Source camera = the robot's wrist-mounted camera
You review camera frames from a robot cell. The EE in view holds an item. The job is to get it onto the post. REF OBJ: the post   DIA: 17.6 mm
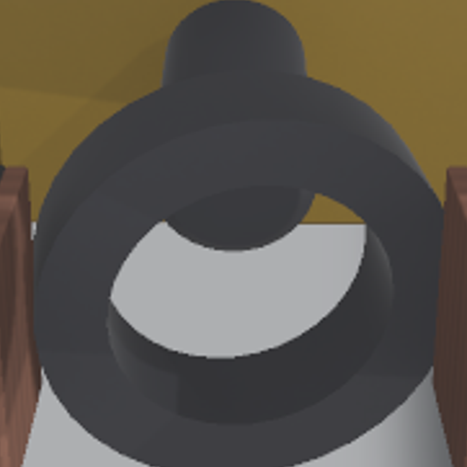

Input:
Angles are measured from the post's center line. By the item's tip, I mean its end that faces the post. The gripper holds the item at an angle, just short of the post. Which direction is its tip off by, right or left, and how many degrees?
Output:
Left, 10 degrees
